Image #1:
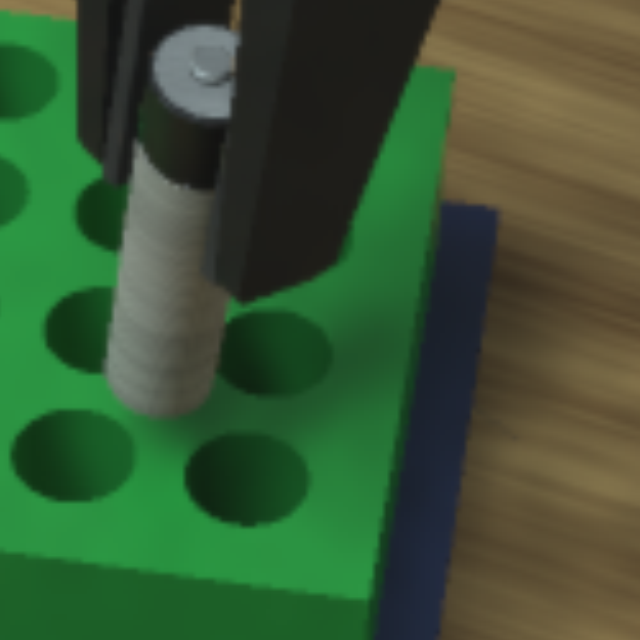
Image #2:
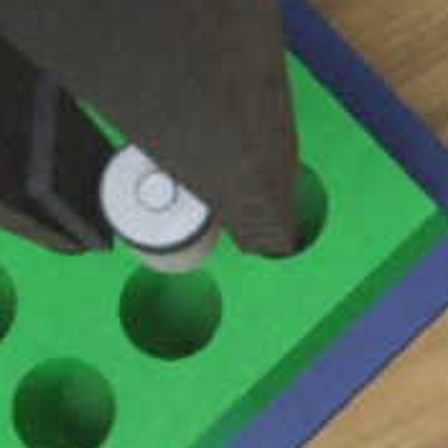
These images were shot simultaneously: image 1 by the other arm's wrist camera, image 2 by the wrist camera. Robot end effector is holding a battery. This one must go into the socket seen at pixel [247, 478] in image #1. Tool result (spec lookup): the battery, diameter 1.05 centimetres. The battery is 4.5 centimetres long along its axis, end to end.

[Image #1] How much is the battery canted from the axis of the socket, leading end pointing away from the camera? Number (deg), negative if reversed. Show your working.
Leading end at (159, 374)
30 mm back along its center line: (192, 177)
If it were straight, that would be at (158, 134)
The difference has a component of 37.9 px towards the camera
At about 7.88 px/mm, that's 37.9 / 7.88 = 4.8 mm
Its rear end leans asin(4.8 / 30) = 9° that way, so its leading end points away from the camera
=> 9

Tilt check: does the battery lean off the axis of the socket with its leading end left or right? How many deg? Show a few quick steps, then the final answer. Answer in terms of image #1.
Leading end at (159, 374)
30 mm back along its center line: (192, 177)
If it were straight, that would be at (158, 134)
The difference has a component of 34.8 px right
At about 11.4 px/mm, that's 34.8 / 11.4 = 3.1 mm
Its rear end leans asin(3.1 / 30) = 6° that way, so its leading end points left
=> Left, 6°

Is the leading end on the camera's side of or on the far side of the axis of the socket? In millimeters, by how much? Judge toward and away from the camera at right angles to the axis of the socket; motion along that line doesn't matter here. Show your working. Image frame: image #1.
Leading end at (159, 374), socket at (247, 478)
Gap along the axis ≈ 7.5 mm
Pushed straight in, it lands at (159, 427)
Its miss has a component of 48.2 px away from the camera
Scale that way ≈ 7.6 px/mm
Offset = 48.2 / 7.6 = 6.3 mm
=> Far side, 6.3 mm
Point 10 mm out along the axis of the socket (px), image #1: (249, 407)
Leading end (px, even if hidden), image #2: (174, 226)
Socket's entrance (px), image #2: (276, 207)
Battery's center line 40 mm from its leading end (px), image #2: (158, 196)
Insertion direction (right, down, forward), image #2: [0.00, 0.07, 1.00]
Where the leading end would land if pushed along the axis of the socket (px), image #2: (188, 232)
